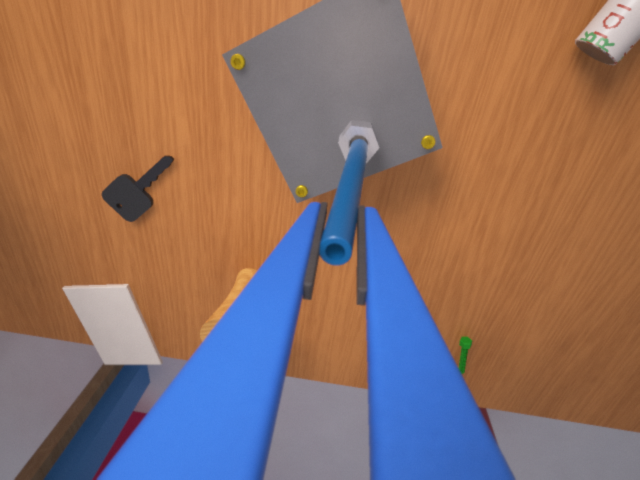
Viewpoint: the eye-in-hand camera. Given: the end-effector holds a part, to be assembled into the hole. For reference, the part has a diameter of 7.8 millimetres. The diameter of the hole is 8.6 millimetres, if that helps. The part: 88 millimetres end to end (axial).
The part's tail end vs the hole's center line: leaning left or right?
left
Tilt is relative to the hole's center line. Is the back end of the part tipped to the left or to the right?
left
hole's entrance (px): [358, 145]
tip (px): [359, 148]
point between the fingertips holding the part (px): [342, 209]
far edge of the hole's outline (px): [358, 154]
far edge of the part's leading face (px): [359, 156]
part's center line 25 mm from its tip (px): [355, 165]
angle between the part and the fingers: 3.6 deg
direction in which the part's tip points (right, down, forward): [0.16, -0.49, 0.86]
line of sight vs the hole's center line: 15.1 deg
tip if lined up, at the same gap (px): [358, 147]
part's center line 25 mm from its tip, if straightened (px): [359, 166]
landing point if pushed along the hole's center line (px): [359, 145]
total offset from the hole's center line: 0.2 mm
